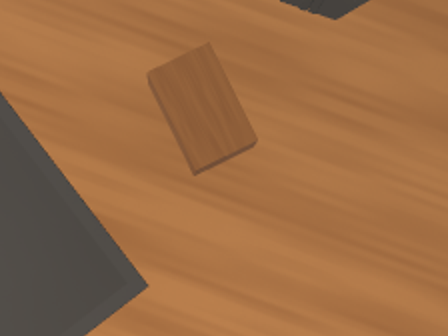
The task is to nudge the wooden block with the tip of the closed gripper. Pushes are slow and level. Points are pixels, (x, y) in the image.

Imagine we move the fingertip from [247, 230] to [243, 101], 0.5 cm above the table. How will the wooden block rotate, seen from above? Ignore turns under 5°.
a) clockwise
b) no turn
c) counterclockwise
c
